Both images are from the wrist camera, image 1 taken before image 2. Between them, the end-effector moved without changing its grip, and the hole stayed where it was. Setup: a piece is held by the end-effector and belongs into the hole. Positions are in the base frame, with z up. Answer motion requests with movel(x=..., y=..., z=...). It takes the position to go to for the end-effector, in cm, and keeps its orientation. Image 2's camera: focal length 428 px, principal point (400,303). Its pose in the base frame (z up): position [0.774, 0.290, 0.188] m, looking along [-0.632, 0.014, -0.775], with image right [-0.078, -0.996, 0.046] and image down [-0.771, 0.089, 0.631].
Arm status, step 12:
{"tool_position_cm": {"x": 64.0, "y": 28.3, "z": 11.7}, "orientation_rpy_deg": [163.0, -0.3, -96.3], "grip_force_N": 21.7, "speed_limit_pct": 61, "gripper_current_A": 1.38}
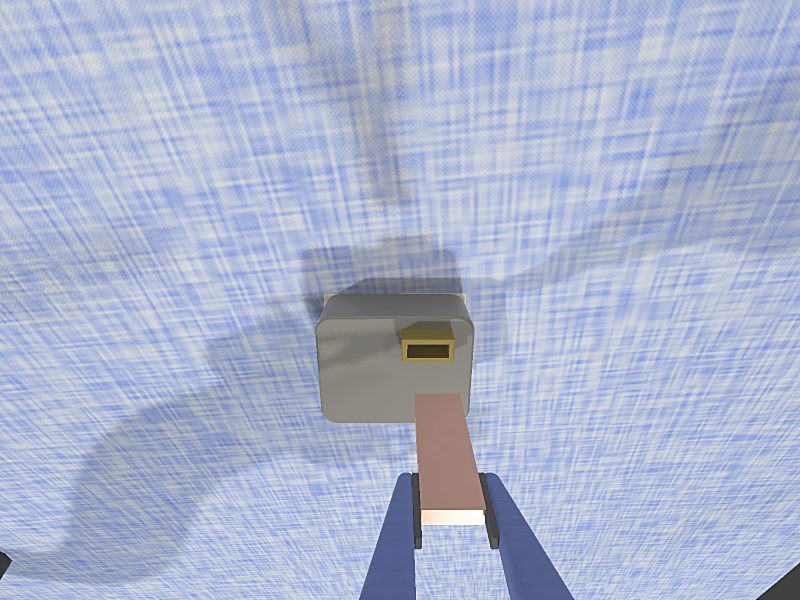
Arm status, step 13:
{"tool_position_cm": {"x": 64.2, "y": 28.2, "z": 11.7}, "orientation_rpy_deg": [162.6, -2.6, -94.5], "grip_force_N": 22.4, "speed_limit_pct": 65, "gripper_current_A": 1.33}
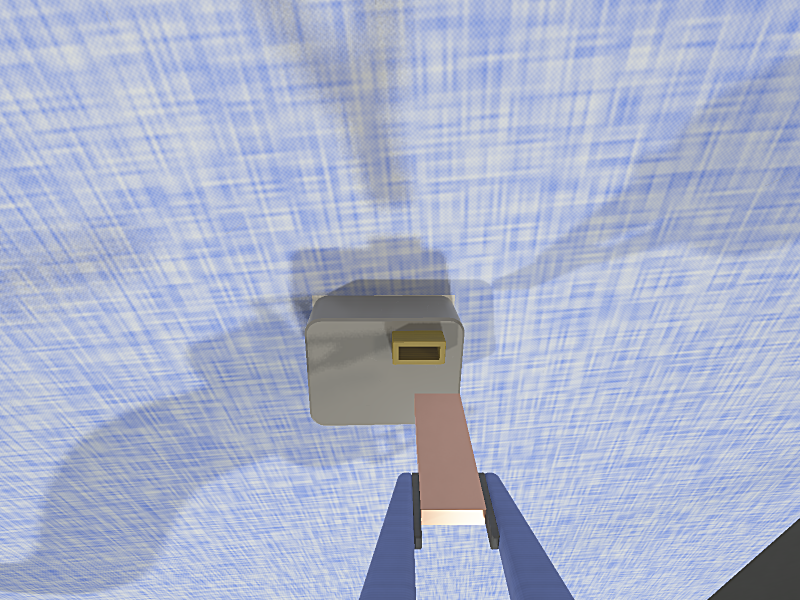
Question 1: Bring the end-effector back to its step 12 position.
movel(x=64.0, y=28.3, z=11.7)
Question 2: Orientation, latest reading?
[162.6, -2.6, -94.5]
